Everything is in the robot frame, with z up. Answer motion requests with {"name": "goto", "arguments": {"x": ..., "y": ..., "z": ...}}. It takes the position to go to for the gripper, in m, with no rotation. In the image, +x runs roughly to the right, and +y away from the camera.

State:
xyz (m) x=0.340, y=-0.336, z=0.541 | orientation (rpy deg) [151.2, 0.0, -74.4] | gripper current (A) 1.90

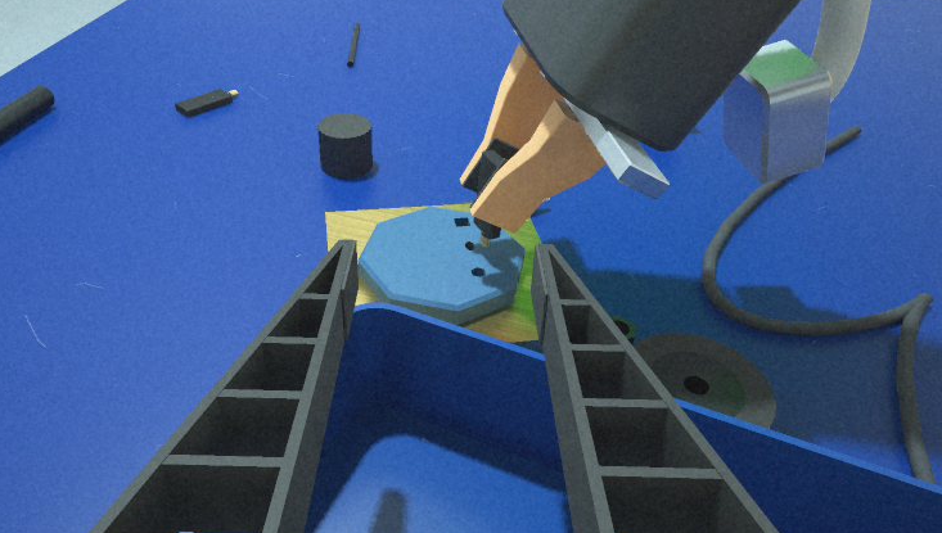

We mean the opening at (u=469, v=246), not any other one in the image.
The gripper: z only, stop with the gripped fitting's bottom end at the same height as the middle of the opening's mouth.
{"name": "goto", "arguments": {"x": 0.340, "y": -0.336, "z": 0.537}}
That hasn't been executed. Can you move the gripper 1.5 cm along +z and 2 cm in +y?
{"name": "goto", "arguments": {"x": 0.340, "y": -0.316, "z": 0.556}}
